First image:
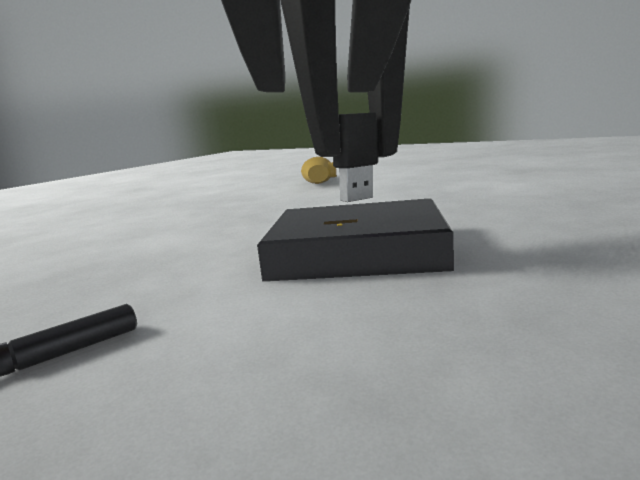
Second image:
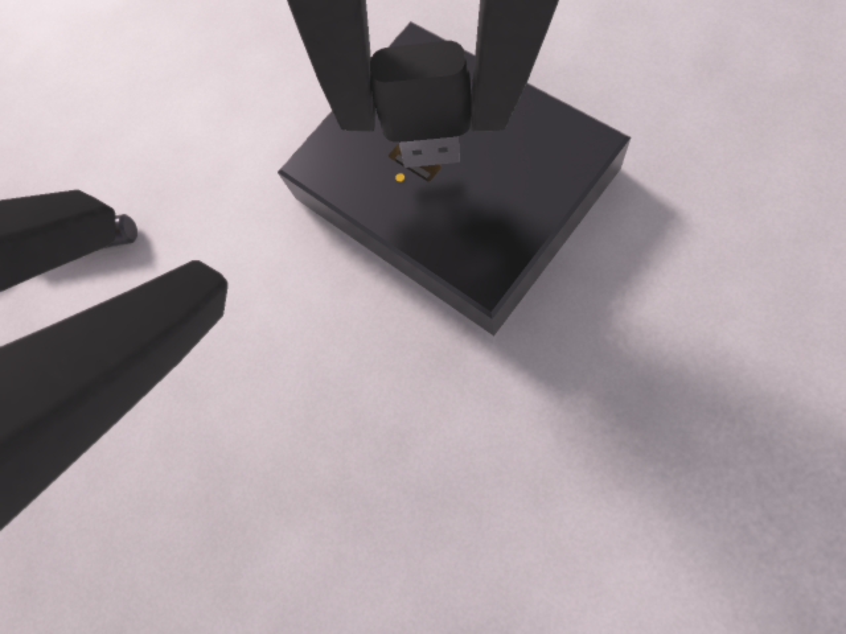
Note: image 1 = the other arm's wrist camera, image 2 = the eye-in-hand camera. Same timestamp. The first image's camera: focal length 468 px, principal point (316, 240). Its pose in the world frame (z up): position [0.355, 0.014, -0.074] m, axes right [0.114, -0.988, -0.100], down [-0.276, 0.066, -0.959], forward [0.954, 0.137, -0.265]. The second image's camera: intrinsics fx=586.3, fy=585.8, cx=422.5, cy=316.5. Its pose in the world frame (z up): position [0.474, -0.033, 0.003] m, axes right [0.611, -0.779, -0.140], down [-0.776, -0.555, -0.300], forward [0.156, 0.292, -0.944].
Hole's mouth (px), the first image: (340, 221)
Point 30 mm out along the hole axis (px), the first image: (333, 138)
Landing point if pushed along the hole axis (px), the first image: (358, 220)
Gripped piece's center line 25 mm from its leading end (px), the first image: (355, 127)
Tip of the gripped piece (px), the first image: (356, 199)
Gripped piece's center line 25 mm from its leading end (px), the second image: (420, 79)

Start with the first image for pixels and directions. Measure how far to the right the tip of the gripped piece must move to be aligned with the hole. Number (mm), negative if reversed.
-6.5
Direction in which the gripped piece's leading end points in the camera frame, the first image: [0.04, 0.96, 0.27]
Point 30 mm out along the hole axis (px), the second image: (389, 70)
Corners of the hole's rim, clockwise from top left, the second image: (400, 140), (442, 166), (429, 182), (387, 156)
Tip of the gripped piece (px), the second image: (431, 156)
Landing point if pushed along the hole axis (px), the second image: (436, 175)
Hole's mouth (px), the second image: (414, 161)

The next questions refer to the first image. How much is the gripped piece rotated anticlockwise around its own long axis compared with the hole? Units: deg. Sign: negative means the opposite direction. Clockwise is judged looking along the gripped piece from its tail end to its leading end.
41

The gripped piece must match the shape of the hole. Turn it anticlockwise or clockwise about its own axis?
Clockwise
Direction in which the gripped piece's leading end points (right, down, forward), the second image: [0.09, 0.27, 0.96]

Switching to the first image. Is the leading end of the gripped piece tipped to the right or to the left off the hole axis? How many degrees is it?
Left, 3°

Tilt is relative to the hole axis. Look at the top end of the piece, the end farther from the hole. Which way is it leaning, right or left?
Right

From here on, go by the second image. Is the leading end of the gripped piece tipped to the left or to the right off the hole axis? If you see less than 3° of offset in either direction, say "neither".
neither

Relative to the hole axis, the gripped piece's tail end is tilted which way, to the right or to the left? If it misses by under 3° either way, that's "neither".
neither

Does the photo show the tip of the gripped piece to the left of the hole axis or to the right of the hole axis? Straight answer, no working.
Right

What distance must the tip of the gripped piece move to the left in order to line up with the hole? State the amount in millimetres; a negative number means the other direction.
4.0
